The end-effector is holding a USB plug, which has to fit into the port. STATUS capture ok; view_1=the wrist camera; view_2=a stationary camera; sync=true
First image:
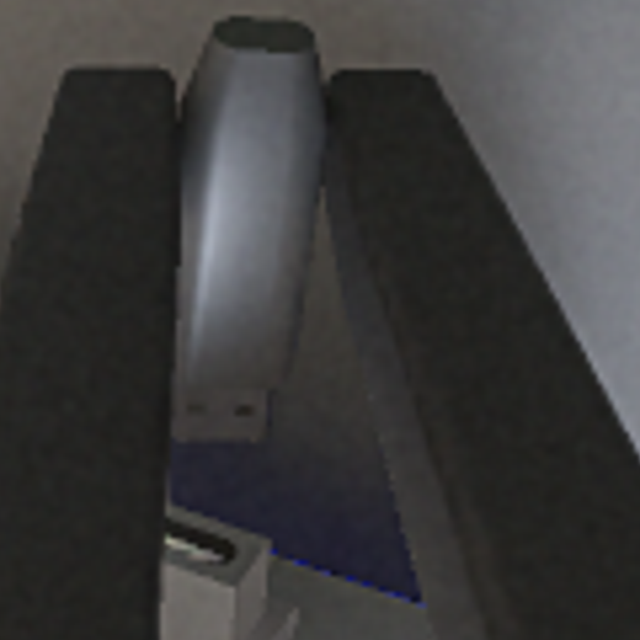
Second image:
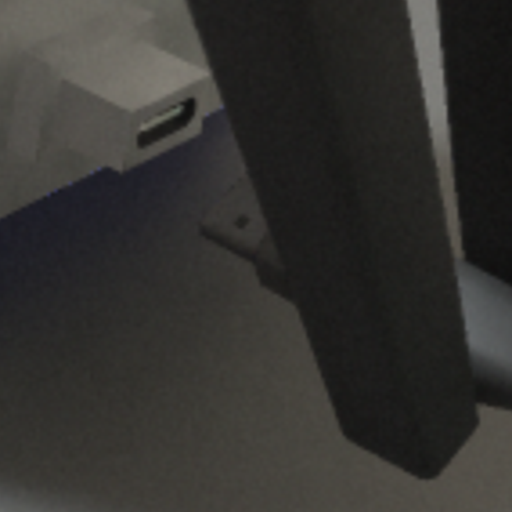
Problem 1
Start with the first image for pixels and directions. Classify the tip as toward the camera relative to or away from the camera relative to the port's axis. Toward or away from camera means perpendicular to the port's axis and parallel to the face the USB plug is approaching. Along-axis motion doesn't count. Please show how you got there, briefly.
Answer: The first image: tip at x=215, y=431, port at x=183, y=538
The second image: tip at x=226, y=200, port at x=166, y=122
Let g be the gap along the axis, d the offset away from the first image's camera, and s the offset to the right in the first image
s ≈ 2.0 mm
In the first image it looks 8.4 mm out along the axis: 0.74 g + 0.68 d - 0.01 s = 8.4
In the second image it looks 3.9 mm across the axis (down is positive): 0.56 d + 0.83 s = 3.9
Solving: g = 7.7 mm, d = 4.0 mm
Answer: Away
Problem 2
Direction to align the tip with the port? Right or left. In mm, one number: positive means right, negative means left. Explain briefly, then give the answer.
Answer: Tip at x=215, y=431, port at x=183, y=538
Gap along the axis ≈ 7.7 mm
Pushed straight in, it lands at x=210, y=506
Its miss has a component of 25.7 px right
Scale that way ≈ 12.84 px/mm
Offset = 25.7 / 12.84 = 2.0 mm
Answer: -2.0
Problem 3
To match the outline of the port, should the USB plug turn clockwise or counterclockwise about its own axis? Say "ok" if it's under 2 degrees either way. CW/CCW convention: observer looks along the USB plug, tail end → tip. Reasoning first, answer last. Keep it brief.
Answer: Across its tip, its midline runs from x=162, y=429 to x=268, y=433
Matched to the port, that would run from x=168, y=413 to x=263, y=450
So it's rolled about 29° counterclockwise
Answer: Clockwise
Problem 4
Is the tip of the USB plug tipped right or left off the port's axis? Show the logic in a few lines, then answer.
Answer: Tip at x=215, y=431
30 mm back along its center line: x=257, y=96
If it were straight, that would be at x=235, y=90
The difference has a component of 21.6 px right
At about 14.65 px/mm, that's 21.6 / 14.65 = 1.5 mm
Its tail end leans asin(1.5 / 30) = 3° that way, so its tip points left
Answer: Left
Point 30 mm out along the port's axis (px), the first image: x=199, y=215
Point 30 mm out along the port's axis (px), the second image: x=453, y=263
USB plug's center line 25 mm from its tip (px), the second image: x=459, y=327
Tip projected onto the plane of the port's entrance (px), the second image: x=157, y=166
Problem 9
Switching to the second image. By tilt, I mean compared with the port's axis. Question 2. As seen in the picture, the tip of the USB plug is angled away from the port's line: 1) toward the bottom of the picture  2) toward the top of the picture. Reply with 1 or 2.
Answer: 2
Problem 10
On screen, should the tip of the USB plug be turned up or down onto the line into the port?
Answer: down
